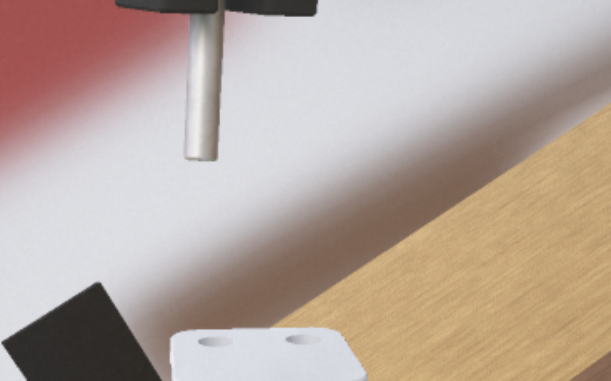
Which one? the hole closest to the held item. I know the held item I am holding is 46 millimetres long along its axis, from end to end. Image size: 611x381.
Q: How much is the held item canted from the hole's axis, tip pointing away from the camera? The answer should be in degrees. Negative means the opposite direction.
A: -8
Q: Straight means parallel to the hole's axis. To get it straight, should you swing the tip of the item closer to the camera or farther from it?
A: farther
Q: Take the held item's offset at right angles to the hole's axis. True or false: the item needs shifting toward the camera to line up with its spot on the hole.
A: False
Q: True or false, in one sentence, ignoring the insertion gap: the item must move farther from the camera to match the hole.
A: True, it must move farther from the camera.
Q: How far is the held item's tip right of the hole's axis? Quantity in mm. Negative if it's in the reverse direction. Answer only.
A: -2.1
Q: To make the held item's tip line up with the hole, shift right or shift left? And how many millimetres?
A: 2.1 mm right
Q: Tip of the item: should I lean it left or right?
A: Right.
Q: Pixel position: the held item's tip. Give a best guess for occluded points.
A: [200, 160]
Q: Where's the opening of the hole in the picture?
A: [216, 341]
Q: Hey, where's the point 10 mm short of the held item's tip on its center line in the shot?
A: [203, 89]
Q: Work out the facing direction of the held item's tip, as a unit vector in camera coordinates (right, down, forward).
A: [-0.06, 0.97, 0.23]
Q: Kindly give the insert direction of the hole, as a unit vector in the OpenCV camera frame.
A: [0.00, 0.93, 0.36]
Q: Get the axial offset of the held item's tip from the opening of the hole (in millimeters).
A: 28.7
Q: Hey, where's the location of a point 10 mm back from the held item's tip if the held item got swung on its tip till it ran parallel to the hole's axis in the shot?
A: [199, 88]
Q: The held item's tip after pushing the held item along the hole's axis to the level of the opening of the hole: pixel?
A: [203, 347]
